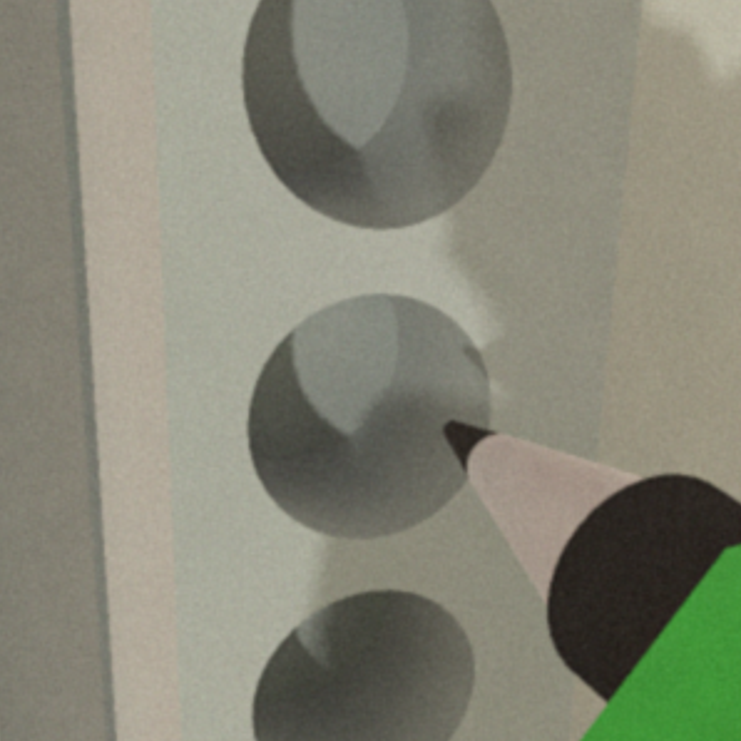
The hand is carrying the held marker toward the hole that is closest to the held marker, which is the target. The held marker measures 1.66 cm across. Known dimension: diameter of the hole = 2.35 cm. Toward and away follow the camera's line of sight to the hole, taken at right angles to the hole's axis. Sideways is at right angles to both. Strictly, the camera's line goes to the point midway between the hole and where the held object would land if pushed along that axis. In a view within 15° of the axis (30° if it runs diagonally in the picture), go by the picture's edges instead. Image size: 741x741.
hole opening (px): [375, 421]
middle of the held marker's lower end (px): [452, 429]
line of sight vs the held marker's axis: 33°
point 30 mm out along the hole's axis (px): [532, 551]
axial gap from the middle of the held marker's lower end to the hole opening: 14.2 mm
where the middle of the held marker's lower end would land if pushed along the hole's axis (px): [381, 375]

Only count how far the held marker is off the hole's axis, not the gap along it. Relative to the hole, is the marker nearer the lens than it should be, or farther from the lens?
Nearer

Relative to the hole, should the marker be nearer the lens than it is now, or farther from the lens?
Farther
